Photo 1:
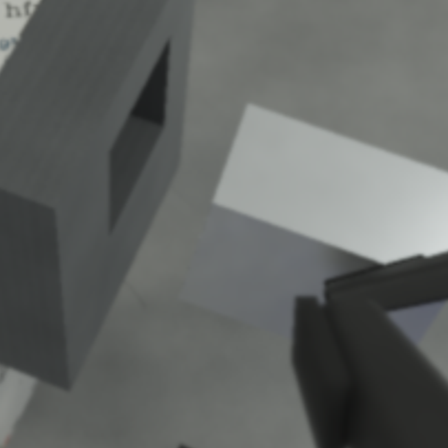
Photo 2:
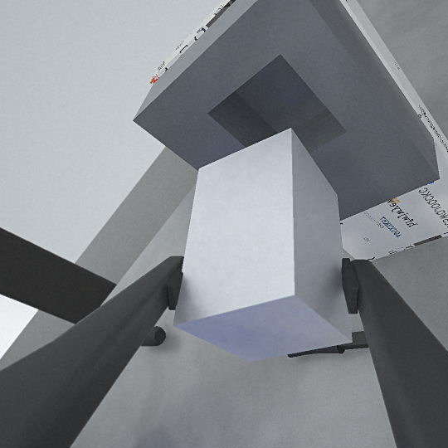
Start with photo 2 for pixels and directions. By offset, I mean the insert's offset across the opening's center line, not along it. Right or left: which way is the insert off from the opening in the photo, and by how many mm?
Right, 2 mm
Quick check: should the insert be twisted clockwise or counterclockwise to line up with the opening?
counterclockwise
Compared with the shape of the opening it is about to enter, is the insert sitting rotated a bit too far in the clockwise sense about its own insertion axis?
Yes
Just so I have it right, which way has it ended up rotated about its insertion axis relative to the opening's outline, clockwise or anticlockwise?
Clockwise
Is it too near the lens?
No
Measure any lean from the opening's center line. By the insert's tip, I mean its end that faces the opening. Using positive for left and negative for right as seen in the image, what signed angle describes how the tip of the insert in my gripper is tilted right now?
7.5°
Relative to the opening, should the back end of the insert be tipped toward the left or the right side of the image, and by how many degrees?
Toward the left side, 7.5 degrees
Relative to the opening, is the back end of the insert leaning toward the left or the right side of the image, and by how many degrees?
Toward the right side, 7.5 degrees
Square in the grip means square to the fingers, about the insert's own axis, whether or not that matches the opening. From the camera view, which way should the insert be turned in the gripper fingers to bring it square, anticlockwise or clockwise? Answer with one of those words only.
clockwise
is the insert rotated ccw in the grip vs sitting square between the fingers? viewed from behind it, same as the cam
yes
